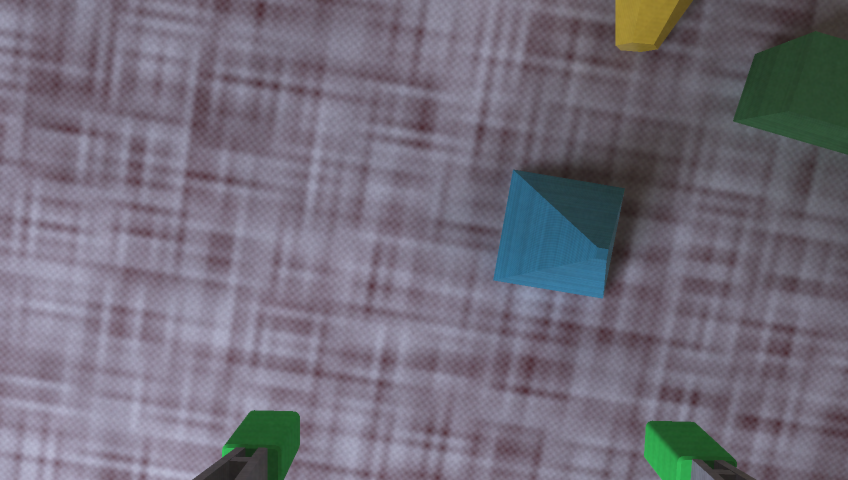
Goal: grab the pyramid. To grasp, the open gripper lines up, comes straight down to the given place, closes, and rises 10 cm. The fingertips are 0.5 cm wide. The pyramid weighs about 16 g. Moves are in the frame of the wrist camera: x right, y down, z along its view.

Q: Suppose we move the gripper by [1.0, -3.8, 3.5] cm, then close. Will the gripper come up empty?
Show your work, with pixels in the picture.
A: Open fingertips: [368, 237] and [636, 244]
Their height above the table: 2.3 cm
Way in: clear.
The fingers overlap it by 2.3 cm from their tips.
Width at the pads: 1.7 cm
Once gripped, the pads press on it about 20° from head-on.
Weight: about 16 g
Center of mass: [567, 238], 0.0 cm horizontally from the middle of where it's gripped
The pads can hold that.
Answer: No
